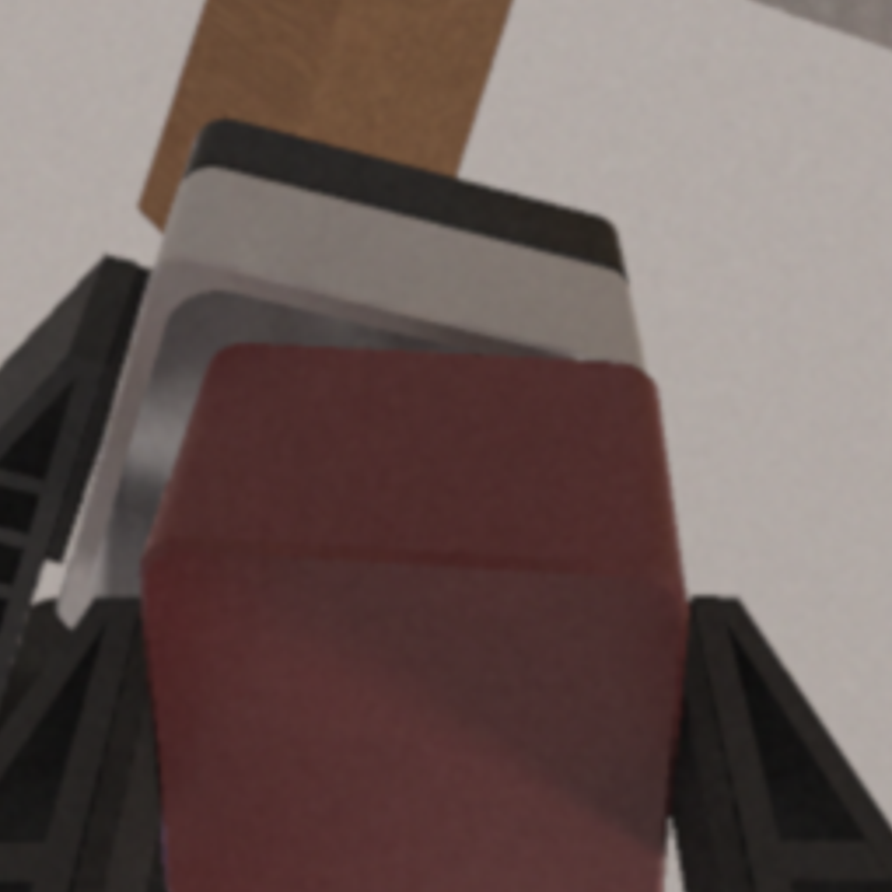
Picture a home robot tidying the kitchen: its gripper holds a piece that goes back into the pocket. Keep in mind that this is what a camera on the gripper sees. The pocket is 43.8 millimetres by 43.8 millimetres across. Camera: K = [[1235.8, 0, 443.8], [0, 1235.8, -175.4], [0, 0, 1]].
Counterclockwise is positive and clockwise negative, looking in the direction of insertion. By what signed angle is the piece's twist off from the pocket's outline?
+17°

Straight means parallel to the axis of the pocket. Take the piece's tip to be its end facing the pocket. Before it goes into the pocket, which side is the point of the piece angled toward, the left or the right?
It's angled toward the right.

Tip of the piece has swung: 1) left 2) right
2

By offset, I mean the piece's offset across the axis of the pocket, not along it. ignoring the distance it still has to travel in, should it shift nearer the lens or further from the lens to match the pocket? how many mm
further from the lens, 2.5 mm

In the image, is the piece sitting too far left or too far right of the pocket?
Right

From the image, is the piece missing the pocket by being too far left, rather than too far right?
No

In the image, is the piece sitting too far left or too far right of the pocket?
Right
